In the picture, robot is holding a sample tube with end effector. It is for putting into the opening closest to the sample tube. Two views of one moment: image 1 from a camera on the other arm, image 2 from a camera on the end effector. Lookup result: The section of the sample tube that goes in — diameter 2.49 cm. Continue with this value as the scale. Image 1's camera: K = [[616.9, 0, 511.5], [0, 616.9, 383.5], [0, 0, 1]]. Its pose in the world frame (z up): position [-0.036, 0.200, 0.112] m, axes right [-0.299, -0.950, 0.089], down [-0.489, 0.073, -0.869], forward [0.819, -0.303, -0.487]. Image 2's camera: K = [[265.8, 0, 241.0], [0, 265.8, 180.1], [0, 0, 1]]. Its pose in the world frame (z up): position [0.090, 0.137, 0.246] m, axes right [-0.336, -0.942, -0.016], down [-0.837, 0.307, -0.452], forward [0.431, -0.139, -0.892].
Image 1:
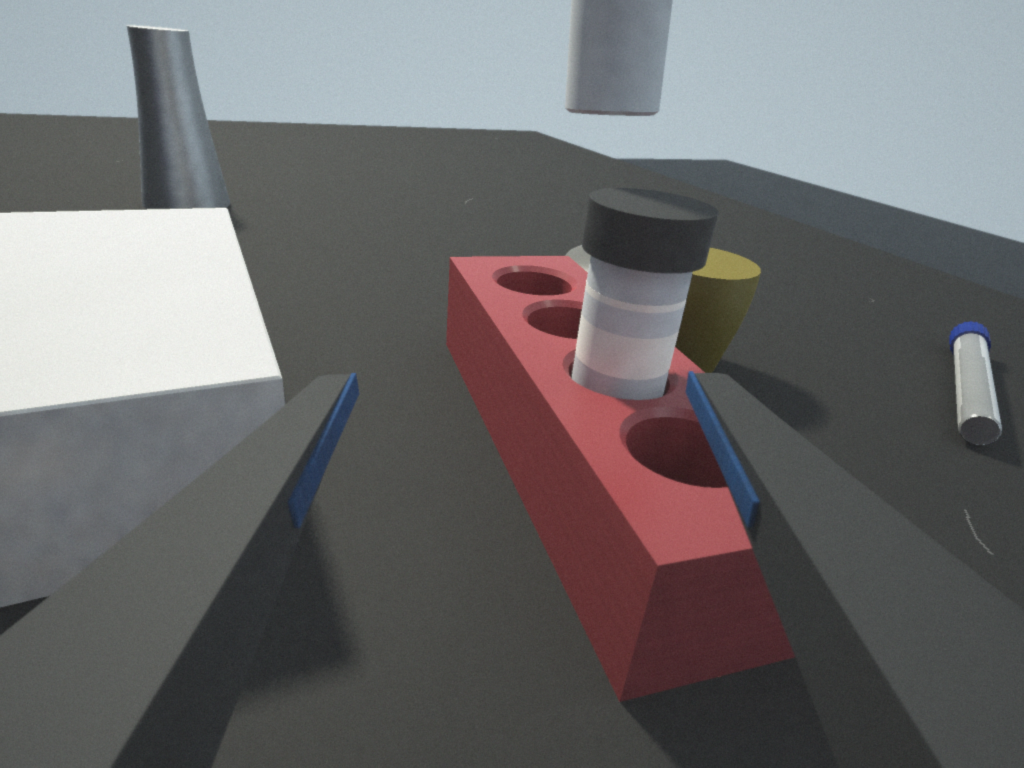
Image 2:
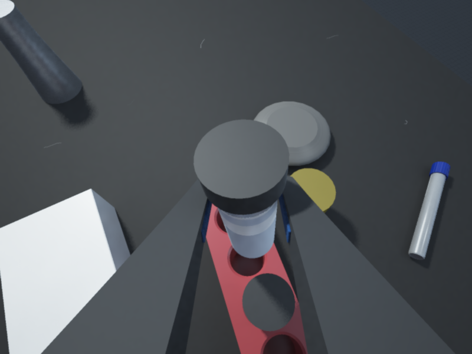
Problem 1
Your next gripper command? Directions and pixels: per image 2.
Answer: Tilt the sample tube's back end 4° to the right and 3° toward the bottom of the picture, pivoting on its leading end. Move the sample tube 2.6 mm to the left. Then slide it straight in.
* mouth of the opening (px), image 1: (571, 318)
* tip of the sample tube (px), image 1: (611, 113)
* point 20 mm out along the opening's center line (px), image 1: (580, 256)
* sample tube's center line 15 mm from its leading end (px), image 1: (617, 49)
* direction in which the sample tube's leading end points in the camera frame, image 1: [-0.03, 0.90, 0.44]
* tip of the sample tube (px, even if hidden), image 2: (252, 236)
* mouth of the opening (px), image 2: (247, 257)
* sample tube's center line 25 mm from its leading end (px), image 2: (249, 220)
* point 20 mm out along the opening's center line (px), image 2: (247, 251)
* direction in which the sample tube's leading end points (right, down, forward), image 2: [0.08, 0.50, 0.86]
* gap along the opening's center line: 59.5 mm
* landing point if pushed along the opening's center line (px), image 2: (250, 257)
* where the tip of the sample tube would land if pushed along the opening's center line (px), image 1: (579, 318)

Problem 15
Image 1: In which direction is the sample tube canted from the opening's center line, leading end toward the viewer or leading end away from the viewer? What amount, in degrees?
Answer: 3° toward

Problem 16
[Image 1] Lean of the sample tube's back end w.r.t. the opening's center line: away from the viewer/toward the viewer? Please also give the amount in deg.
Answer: 3° away

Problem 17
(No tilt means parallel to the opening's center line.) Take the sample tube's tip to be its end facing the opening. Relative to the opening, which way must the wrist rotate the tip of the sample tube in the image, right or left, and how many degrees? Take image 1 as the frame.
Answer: Left, 4 degrees

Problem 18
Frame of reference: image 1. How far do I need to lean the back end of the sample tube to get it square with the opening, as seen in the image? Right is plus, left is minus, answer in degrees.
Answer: 4°
